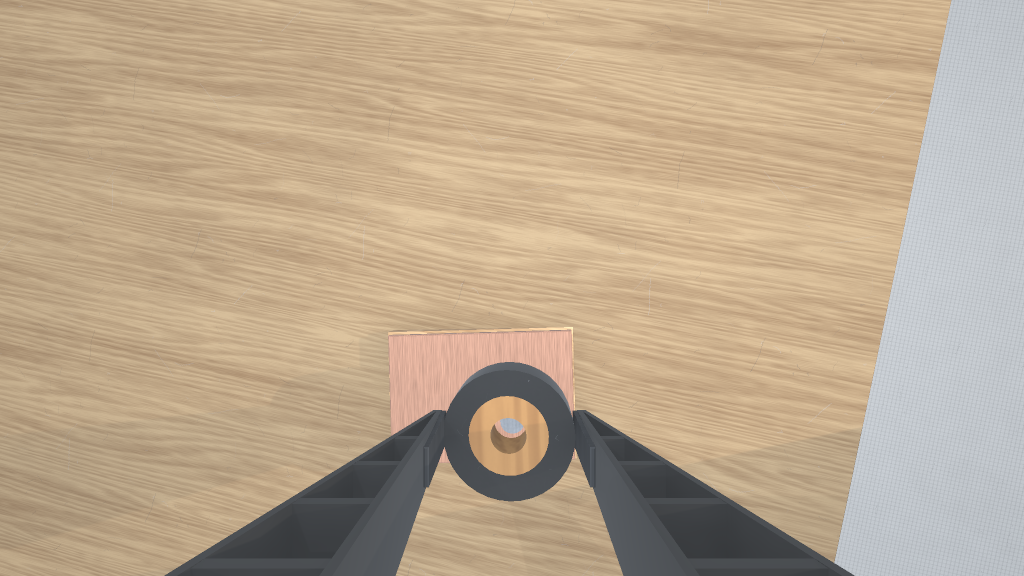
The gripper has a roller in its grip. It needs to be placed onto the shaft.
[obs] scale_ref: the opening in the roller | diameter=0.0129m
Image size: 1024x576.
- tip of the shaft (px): [512, 421]
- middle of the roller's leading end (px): [510, 421]
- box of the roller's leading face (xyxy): [451, 361, 571, 480]
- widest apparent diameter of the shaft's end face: 25 px
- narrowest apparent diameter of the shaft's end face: 24 px
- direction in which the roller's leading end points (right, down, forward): [0.07, -0.02, 1.00]
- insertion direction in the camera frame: [0.00, 0.00, 1.00]
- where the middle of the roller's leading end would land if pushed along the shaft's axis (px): [510, 419]
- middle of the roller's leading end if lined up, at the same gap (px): [512, 423]
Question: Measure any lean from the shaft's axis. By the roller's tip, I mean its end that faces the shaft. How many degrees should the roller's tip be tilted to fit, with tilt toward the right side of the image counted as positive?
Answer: -4°
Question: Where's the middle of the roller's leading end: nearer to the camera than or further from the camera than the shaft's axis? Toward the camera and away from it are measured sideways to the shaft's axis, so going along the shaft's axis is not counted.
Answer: nearer
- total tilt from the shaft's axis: 4 degrees
